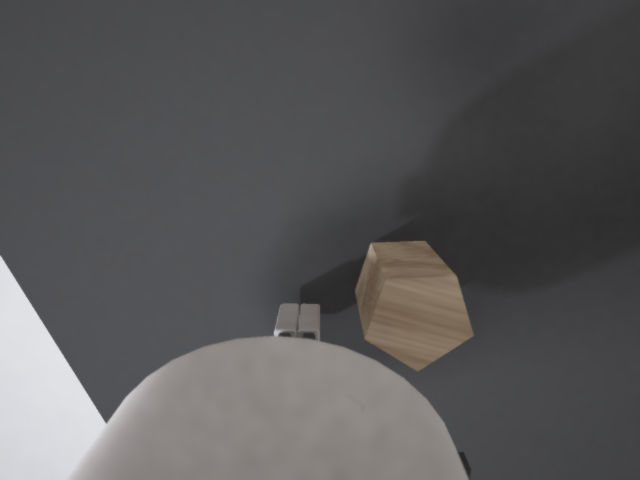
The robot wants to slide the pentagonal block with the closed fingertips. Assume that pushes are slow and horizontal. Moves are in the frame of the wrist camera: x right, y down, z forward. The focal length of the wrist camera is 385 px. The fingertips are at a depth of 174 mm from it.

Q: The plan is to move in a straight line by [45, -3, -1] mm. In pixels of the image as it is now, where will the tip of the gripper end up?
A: [399, 312]

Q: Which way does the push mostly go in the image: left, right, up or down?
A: right

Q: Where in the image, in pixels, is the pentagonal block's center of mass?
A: [407, 296]

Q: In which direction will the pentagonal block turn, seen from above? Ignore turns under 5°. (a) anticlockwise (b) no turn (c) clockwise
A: a
